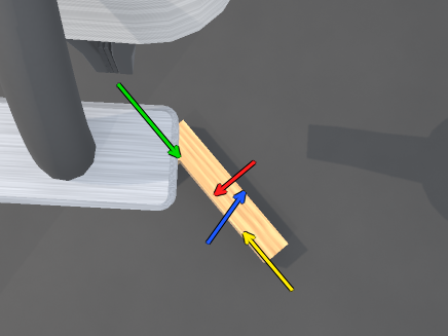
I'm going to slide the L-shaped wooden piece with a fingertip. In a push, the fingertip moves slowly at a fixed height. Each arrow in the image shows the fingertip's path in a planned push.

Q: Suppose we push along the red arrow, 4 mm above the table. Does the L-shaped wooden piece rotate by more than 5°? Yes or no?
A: Yes
